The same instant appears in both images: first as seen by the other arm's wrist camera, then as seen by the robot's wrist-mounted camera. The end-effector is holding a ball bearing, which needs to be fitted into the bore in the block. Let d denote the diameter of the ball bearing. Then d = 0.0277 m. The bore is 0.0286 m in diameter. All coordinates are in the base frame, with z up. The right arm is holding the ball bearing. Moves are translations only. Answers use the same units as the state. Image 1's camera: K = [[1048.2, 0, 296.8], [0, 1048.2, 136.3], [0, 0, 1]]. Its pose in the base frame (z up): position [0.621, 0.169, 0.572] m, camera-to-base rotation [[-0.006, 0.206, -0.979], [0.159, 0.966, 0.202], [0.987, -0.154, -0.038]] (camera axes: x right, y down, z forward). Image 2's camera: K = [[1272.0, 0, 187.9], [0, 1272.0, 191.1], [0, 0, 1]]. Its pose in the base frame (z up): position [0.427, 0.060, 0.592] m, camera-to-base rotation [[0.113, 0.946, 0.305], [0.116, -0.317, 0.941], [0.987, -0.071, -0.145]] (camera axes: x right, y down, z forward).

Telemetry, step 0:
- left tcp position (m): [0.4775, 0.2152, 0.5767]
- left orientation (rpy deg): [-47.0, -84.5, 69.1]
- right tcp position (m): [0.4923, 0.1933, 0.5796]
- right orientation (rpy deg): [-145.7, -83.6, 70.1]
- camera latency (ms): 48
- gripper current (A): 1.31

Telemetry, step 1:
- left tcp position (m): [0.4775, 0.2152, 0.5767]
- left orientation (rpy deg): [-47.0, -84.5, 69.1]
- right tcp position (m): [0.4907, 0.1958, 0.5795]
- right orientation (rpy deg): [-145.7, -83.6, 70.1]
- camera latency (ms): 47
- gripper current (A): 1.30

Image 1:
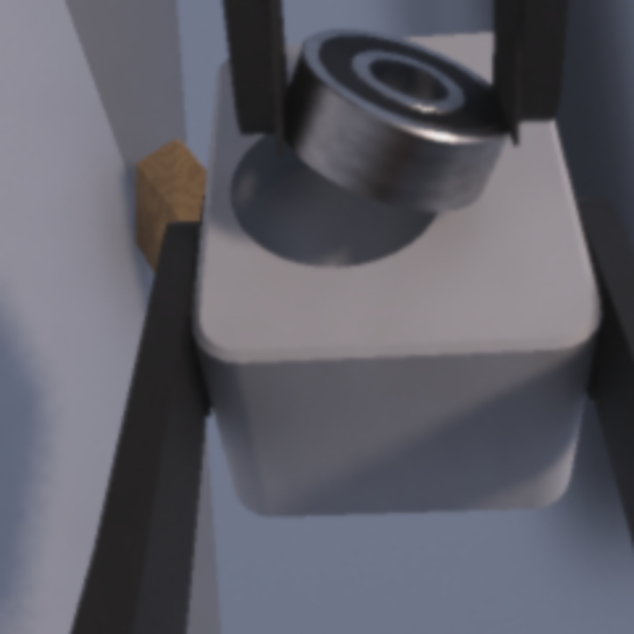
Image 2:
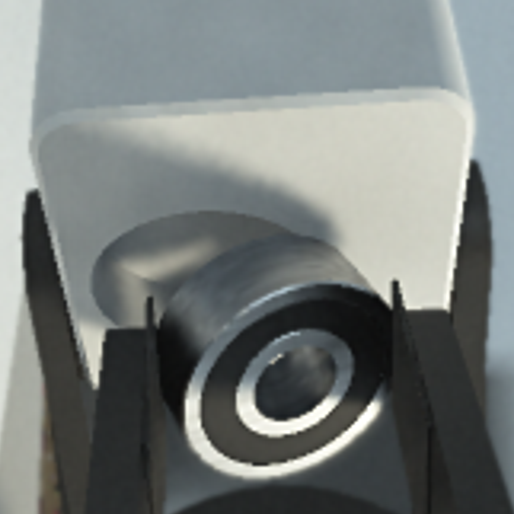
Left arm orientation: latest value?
[-47.0, -84.5, 69.1]

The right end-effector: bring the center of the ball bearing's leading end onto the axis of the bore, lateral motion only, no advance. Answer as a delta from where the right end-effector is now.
[-0.0010, -0.0010, -0.0060]
